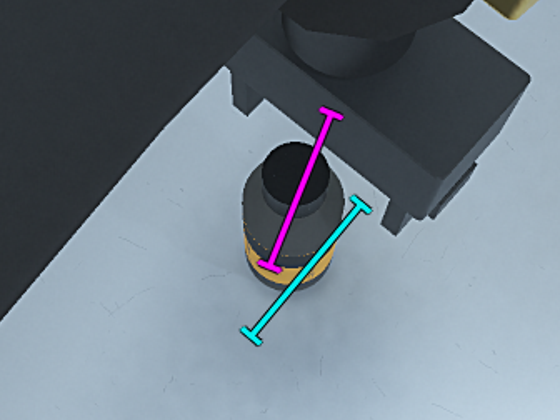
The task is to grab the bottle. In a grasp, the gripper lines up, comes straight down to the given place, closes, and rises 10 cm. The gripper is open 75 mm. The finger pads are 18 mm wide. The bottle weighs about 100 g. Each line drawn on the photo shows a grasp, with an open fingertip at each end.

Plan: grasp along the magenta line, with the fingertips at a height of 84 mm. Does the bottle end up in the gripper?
Yes.
